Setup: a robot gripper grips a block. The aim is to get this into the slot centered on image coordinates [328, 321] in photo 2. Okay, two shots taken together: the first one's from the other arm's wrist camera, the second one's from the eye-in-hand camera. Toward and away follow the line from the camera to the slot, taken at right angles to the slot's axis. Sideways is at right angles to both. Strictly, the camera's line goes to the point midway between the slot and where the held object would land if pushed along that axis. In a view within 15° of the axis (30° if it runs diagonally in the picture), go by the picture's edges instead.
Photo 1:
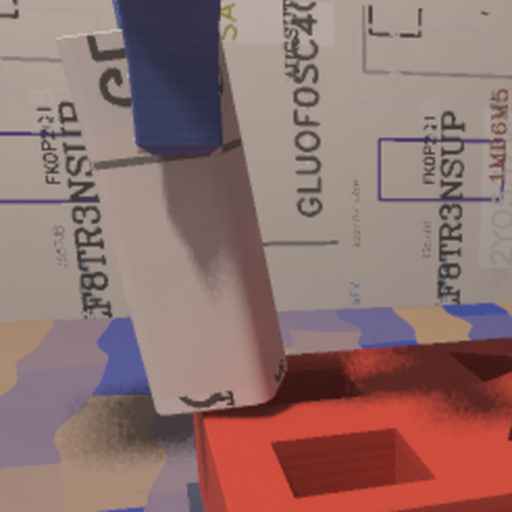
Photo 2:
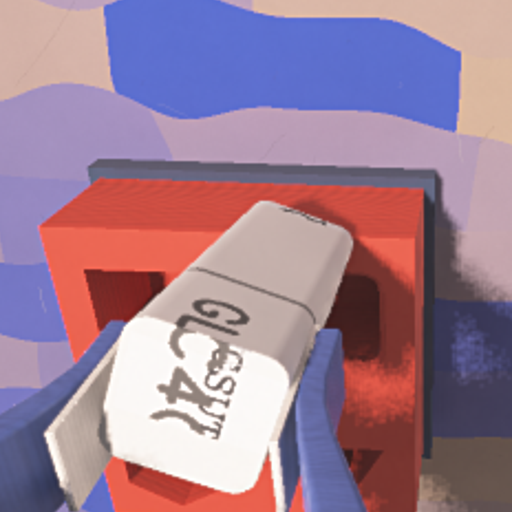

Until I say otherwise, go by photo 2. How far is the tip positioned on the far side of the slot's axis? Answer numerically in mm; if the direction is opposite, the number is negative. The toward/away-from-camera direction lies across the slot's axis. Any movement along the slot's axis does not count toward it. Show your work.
Photo 2: tip at [291, 261], slot at [328, 321]
Photo 1: tip at [225, 388], slot at [300, 381]
Let g be the gap along the axis, d the offset away from photo 2's camera, and s the offset to the right in photo 2
s ≈ -16.5 mm
In photo 2 it looks -13.0 mm out along the axis: 0.54 g + 0.84 d + 0.06 s = -13.0
In photo 1 it looks -1.3 mm out along the axis: 0.95 g - 0.07 d + 0.31 s = -1.3
Solving: g = 2.8 mm, d = -16.1 mm
=> -16.1
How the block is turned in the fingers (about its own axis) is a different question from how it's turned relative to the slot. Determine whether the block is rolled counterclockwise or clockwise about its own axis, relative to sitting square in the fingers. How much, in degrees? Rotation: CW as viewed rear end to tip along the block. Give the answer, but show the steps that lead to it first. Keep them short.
Across its tip, its midline runs from [241, 243] to [341, 279]
Square in the fingers, that would run from [239, 260] to [343, 263]
So it's rolled about 19° clockwise
=> clockwise, 19 degrees
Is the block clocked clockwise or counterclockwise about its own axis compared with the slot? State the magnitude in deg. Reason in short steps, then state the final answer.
Across its tip, its midline runs from [241, 243] to [341, 279]
Matched to the slot, that would run from [239, 260] to [343, 263]
So it's rolled about 19° clockwise
=> clockwise, 19 degrees
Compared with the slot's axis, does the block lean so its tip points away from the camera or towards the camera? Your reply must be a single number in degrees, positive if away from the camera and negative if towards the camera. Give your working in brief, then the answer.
If it were straight, the block would be seen about 29° from end-on
It's seen about 22° from end-on
Its rear end leans 29 - 22 = 7° towards the camera, so its tip points away from the camera
=> 7
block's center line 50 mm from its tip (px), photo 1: [179, 194]
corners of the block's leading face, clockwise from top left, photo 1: [184, 375], [290, 362], [271, 403], [151, 417]
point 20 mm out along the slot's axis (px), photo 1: [298, 311]
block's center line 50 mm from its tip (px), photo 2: [245, 330]
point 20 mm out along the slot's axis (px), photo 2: [316, 358]
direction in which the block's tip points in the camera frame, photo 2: [0.01, -0.36, 0.93]
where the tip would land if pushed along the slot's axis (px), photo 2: [293, 257]
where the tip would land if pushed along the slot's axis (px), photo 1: [226, 398]
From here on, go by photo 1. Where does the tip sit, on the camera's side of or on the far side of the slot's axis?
camera's side
